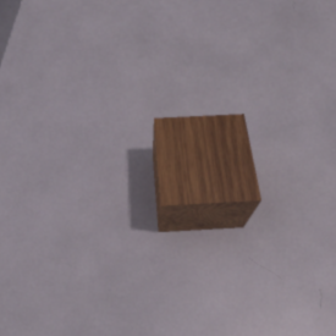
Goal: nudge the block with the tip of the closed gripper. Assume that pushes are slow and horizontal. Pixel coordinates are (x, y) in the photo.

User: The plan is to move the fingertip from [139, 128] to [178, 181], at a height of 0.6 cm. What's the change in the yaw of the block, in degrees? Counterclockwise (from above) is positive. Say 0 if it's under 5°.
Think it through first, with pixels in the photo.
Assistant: In the photo, it goes mostly down.
The center of mass is at [200, 174]. Projected to the push's height, it's at [197, 185].
The push's line passes left of the center of mass.
Pushing down, left of the center of mass, turns it counterclockwise.
Answer: 16
